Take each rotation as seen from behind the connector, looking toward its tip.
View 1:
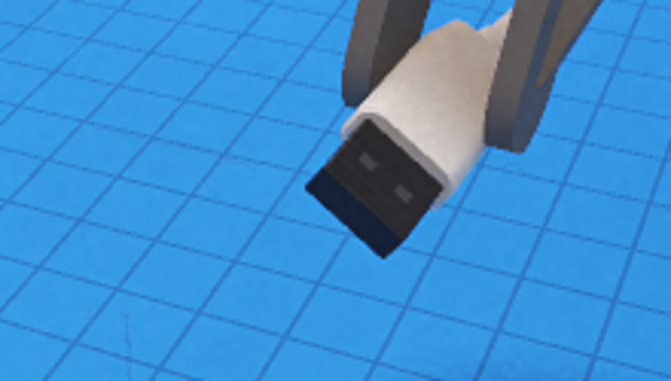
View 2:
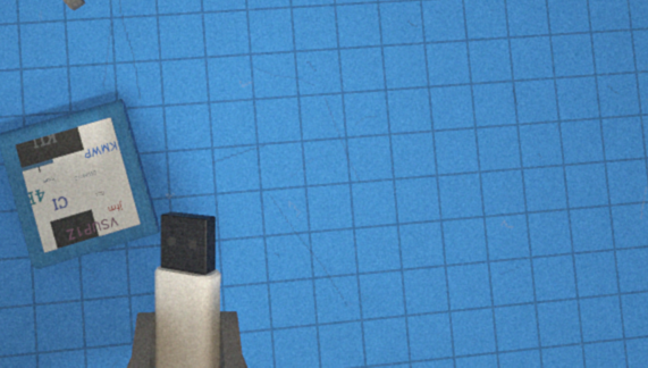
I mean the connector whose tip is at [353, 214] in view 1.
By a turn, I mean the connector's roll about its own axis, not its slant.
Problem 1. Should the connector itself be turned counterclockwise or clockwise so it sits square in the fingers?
Clockwise
